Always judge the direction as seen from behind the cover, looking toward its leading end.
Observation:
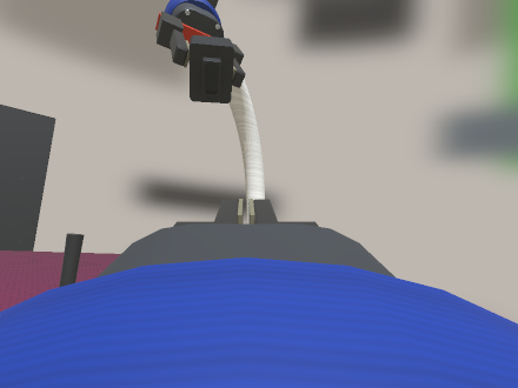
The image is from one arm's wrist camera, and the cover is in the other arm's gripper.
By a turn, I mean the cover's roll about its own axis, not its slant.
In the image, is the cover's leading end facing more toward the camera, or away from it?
toward
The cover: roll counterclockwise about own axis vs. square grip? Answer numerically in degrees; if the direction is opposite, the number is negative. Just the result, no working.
-18.8
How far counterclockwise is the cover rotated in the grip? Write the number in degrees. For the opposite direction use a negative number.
-18.8
